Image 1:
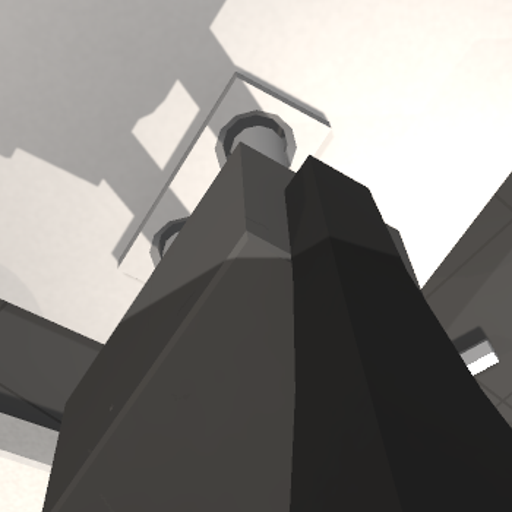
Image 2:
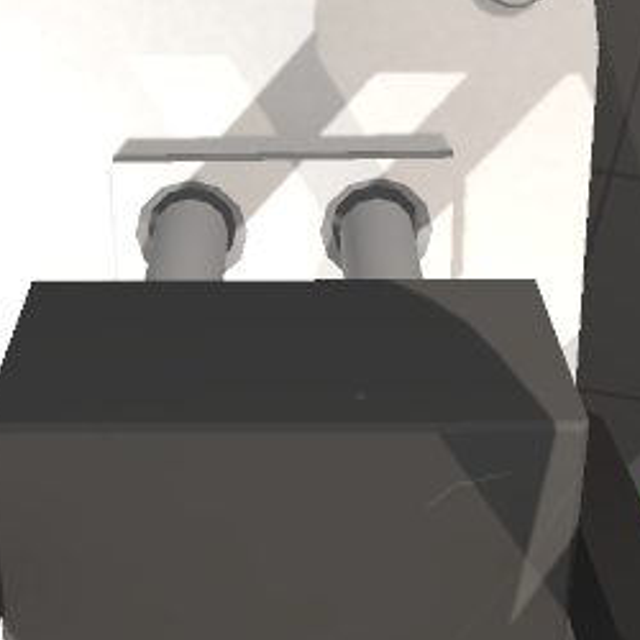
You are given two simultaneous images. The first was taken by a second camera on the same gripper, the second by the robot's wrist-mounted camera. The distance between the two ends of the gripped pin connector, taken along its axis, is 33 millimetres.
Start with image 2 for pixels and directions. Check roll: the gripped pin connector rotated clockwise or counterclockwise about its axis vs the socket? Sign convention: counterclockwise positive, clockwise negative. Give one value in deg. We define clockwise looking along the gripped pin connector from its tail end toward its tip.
-0.9
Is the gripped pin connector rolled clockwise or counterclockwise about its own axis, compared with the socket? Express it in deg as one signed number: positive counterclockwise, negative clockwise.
-0.9
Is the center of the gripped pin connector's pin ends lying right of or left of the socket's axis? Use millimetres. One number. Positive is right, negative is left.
0.0
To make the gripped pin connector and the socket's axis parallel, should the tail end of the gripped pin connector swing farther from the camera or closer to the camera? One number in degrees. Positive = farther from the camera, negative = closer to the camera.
-2.9
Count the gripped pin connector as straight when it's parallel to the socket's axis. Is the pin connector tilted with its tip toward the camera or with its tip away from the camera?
It's tilted 2.9° with its tip toward the camera.
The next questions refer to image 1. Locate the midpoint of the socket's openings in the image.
(221, 201)
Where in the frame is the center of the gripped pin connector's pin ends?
(222, 202)
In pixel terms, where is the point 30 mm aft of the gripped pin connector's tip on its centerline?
(227, 412)
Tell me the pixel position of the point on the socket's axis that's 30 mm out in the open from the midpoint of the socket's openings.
(248, 416)
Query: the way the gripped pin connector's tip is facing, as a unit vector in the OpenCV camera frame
[0.00, -0.41, 0.91]
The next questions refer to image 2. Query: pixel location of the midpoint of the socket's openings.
(283, 231)
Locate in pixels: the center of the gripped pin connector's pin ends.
(283, 232)
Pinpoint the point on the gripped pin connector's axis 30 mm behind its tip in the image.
(284, 517)
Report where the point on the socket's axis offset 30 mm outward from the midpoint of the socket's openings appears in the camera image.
(279, 486)
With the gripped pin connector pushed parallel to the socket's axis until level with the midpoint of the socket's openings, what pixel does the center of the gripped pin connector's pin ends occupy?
(283, 230)
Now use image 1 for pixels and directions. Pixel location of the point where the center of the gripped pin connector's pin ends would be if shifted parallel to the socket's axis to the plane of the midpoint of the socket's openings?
(222, 201)
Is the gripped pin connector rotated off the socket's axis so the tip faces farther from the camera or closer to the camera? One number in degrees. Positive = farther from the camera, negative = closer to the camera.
+1.5
